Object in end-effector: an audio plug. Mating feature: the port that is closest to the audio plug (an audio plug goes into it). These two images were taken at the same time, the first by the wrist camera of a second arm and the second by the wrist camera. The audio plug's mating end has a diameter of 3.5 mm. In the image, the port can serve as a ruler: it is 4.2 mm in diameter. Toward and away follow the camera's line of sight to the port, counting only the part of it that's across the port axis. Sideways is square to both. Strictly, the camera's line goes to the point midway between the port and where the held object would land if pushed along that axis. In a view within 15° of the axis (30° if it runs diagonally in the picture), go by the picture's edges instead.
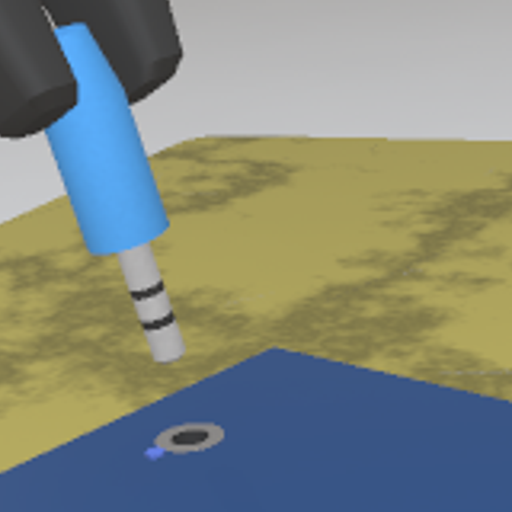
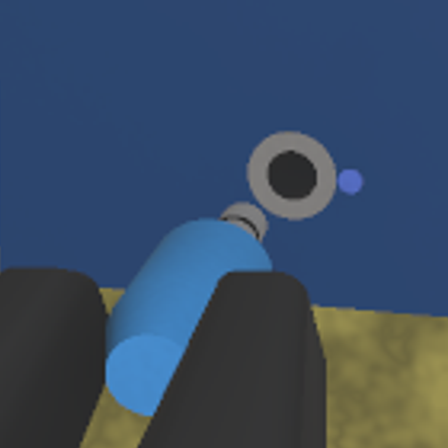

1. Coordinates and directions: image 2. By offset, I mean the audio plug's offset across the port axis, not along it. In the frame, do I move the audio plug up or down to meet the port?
up

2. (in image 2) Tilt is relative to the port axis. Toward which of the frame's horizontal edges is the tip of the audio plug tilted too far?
Toward the top edge

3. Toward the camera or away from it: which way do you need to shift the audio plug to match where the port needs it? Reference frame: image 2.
Toward

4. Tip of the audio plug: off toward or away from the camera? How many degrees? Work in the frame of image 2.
Away, 5°

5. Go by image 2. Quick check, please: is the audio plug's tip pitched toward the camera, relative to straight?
No

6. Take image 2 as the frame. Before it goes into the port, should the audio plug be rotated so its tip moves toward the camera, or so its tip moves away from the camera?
It should be rotated so its tip moves toward the camera.
